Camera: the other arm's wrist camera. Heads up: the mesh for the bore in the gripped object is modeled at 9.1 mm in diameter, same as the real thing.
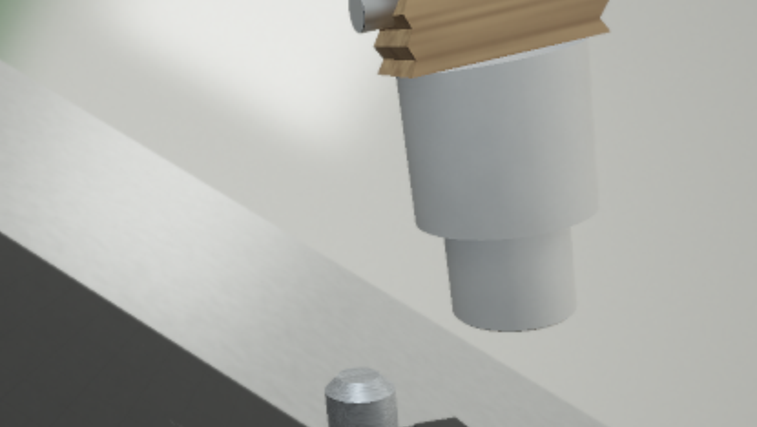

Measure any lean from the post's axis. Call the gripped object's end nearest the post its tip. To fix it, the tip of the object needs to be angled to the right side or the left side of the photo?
It needs to be angled to the left side.

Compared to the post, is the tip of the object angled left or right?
Right.

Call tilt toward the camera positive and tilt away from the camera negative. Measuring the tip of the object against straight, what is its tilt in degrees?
-5°

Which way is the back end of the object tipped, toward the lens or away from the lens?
Toward the lens

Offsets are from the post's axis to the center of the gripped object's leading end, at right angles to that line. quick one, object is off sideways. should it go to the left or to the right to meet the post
to the left

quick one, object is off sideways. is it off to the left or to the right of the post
to the right

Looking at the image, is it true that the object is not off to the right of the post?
No

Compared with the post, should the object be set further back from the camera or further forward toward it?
Further forward

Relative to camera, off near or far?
Far

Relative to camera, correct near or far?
Near
